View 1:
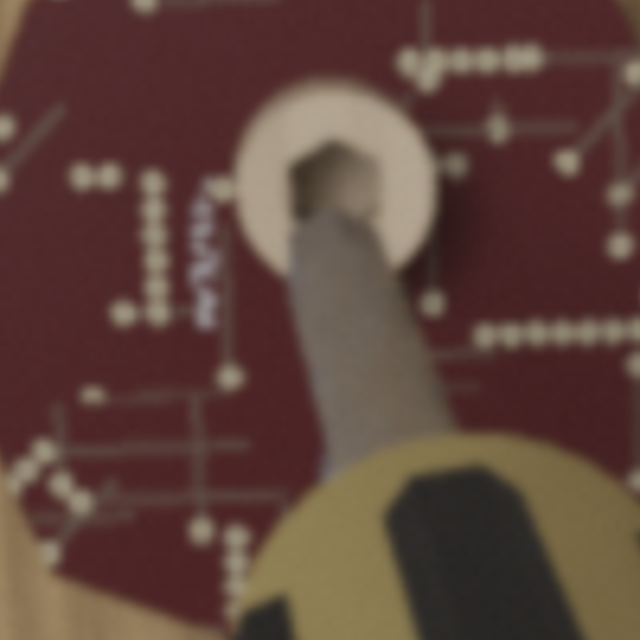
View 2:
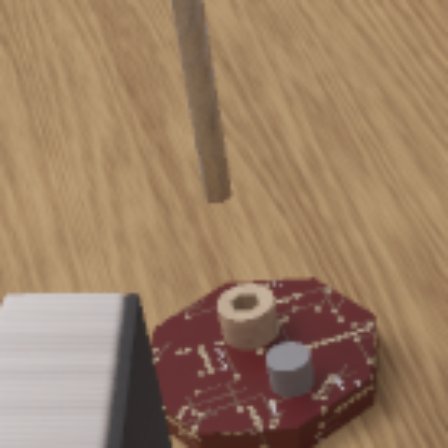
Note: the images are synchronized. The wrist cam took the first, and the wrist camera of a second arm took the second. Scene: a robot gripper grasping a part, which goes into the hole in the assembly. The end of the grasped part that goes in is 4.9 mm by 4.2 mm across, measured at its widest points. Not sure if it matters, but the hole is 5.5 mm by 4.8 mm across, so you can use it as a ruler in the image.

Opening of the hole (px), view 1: [335, 190]
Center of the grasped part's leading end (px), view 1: [333, 254]
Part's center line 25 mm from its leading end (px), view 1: [371, 373]
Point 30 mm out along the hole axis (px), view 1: [356, 278]
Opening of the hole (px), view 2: [245, 301]
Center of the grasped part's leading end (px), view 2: [218, 196]
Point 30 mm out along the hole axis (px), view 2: [216, 163]
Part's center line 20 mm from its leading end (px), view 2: [202, 99]
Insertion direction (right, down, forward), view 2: [0.12, 0.78, 0.61]
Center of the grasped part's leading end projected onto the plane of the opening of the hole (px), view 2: [240, 302]
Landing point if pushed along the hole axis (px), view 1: [319, 188]
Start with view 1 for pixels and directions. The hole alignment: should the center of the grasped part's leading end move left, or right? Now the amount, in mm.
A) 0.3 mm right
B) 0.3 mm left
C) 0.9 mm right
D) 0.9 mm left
C
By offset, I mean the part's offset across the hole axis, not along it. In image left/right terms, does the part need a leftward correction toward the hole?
No
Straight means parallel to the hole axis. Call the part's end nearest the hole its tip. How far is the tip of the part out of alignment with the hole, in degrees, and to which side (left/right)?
2 degrees, left
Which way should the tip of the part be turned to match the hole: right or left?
Right
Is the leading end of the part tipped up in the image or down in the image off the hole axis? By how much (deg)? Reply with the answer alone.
3 deg up
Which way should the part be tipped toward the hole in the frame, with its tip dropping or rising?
dropping
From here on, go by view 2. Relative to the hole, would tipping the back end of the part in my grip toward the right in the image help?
No
